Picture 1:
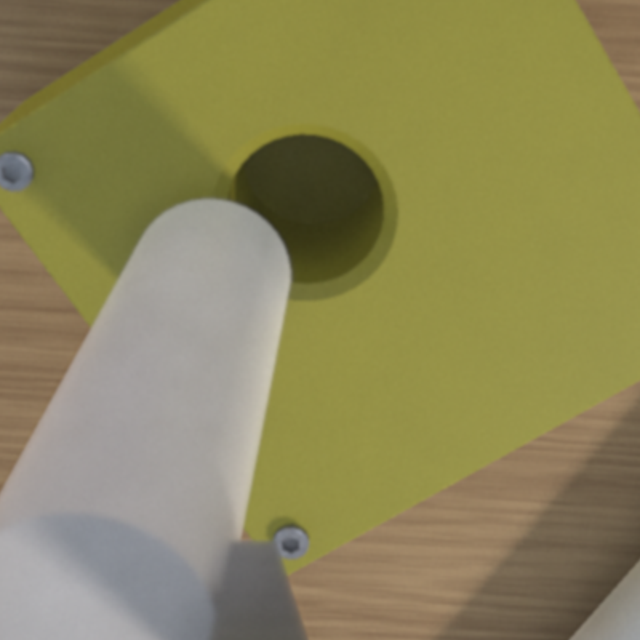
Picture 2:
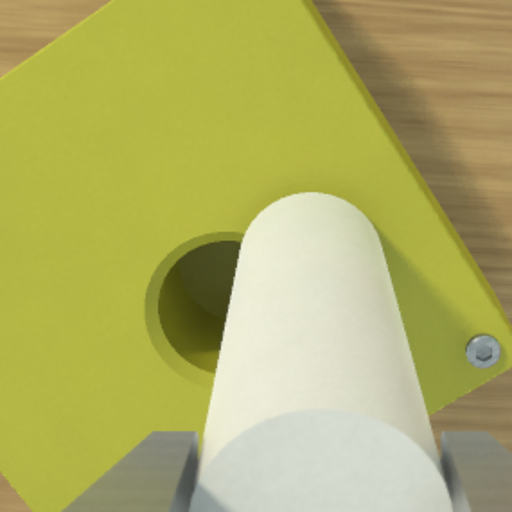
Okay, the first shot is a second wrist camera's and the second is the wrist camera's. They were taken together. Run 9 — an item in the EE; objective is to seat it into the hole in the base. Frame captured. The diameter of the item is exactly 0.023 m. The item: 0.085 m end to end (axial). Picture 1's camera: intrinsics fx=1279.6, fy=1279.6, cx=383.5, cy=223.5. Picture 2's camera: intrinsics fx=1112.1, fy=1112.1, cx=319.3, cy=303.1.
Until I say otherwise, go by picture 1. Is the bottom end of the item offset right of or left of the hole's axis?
left
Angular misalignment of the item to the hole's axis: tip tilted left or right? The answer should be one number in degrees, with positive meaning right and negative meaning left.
1
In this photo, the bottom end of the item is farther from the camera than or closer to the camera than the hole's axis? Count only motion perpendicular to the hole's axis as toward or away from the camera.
farther
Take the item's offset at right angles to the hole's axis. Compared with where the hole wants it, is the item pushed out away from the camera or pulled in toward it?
Pushed out
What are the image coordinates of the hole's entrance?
(304, 214)
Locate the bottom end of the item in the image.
(212, 273)
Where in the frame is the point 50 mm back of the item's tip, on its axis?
(154, 434)
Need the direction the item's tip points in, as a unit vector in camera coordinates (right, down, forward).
[0.00, -0.32, 0.95]
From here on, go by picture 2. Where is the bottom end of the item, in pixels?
(311, 263)
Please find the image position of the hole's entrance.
(227, 313)
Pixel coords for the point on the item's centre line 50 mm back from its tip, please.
(315, 379)
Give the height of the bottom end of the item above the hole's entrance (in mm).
1.5 mm
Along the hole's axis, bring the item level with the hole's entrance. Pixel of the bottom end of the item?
(311, 260)
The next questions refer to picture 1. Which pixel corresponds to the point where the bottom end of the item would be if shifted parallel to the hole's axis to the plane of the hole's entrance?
(213, 270)
